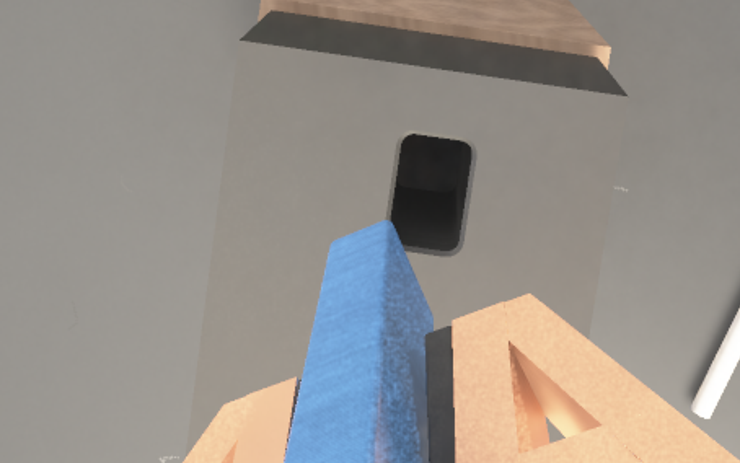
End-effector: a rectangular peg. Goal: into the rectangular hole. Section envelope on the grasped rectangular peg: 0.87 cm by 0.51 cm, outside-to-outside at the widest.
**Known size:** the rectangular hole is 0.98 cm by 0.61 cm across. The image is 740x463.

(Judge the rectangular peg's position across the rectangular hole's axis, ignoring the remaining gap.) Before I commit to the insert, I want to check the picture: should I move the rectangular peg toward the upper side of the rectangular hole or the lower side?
Move it toward the upper side in the picture.
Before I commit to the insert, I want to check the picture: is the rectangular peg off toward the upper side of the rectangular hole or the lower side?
It's off toward the lower side in the picture.
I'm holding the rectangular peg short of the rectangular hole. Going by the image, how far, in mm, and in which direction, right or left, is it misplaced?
3.5 mm, left
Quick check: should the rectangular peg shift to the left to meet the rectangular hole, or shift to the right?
It should shift to the right.
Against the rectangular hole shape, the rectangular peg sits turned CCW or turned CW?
CCW
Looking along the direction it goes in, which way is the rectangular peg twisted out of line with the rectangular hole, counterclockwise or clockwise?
It's twisted 31.1° counterclockwise out of line.
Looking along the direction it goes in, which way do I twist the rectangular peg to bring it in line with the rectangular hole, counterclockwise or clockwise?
Twist it 31.1° clockwise.
